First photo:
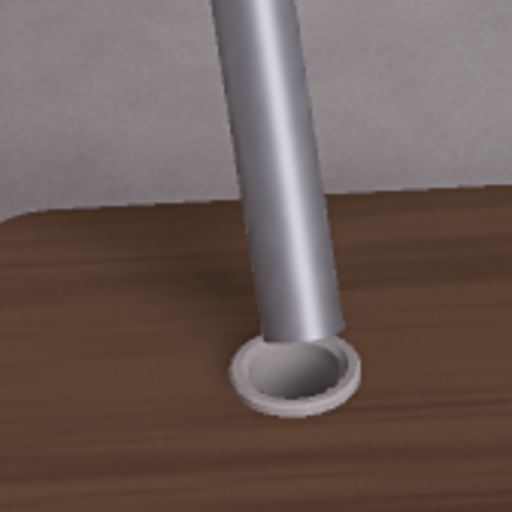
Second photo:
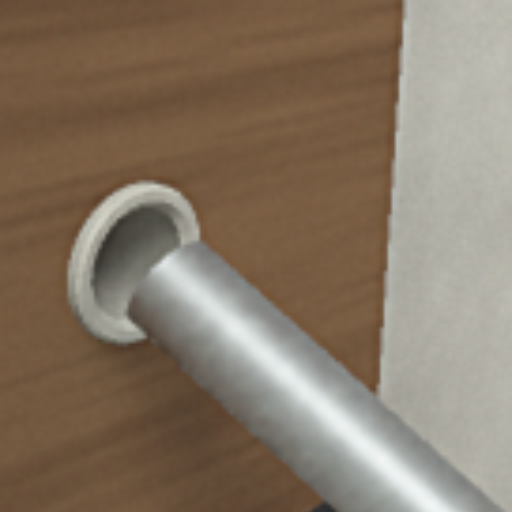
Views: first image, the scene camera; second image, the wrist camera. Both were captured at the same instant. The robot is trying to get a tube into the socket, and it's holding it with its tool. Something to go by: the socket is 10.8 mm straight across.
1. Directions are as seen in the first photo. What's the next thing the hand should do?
Swing the tube's back end 6° to the right and 28° nearer to the camera, pivoting on its tip. Shift the tube 1 mm to the left. Then slide it straight in.
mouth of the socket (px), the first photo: (294, 365)
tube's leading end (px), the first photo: (303, 334)
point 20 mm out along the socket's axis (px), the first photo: (287, 223)
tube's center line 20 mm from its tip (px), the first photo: (277, 160)
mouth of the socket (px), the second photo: (143, 265)
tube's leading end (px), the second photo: (167, 281)
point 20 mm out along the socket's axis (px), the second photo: (309, 320)
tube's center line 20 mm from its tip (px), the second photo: (326, 425)
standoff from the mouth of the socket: 4 mm
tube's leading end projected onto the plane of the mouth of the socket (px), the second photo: (133, 270)
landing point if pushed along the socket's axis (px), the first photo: (304, 364)
